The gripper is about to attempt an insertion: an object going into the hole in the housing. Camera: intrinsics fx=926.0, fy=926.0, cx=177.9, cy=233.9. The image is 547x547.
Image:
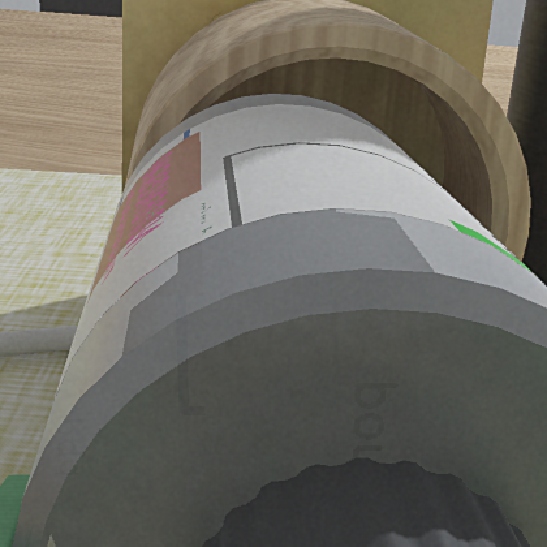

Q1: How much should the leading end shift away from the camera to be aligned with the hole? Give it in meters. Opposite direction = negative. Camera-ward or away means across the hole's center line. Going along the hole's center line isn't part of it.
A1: -0.0001
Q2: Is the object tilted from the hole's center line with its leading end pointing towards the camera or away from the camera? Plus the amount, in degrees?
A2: Away, 3 degrees
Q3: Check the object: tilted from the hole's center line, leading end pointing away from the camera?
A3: Yes
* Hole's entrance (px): [324, 230]
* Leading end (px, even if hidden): [270, 252]
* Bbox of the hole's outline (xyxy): [156, 61, 496, 380]
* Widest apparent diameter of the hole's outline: 343 px
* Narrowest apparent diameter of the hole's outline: 315 px
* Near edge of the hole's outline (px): [275, 70]
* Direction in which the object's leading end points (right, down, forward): [0.02, -0.29, 0.96]
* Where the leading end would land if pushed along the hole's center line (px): [270, 248]
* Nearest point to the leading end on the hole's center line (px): [326, 234]
